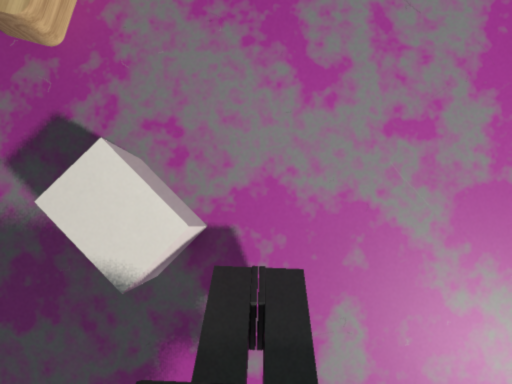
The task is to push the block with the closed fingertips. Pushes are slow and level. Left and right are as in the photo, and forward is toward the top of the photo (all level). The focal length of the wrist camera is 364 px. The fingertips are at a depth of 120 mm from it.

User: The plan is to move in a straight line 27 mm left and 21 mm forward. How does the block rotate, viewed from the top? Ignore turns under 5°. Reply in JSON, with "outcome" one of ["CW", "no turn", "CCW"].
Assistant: {"outcome": "CCW"}
